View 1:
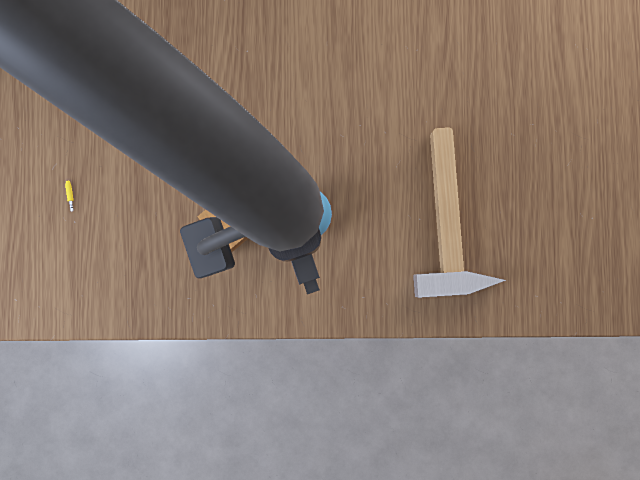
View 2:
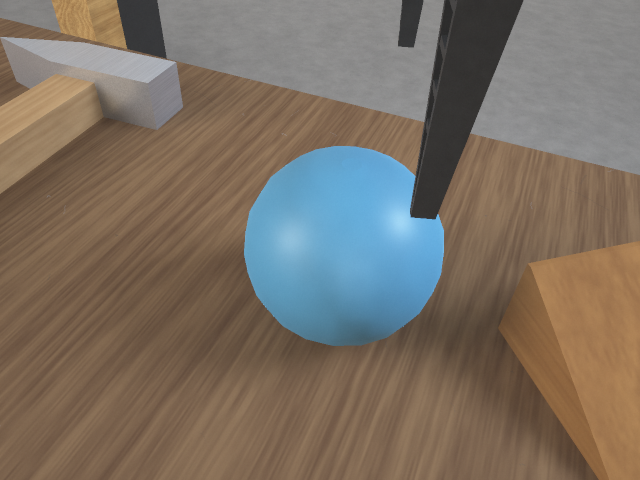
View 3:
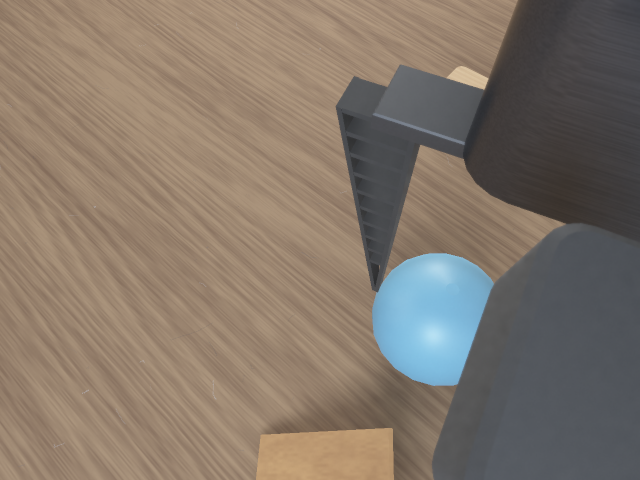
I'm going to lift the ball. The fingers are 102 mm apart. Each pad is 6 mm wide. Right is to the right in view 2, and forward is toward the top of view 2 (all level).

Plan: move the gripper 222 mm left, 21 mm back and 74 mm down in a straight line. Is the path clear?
No.
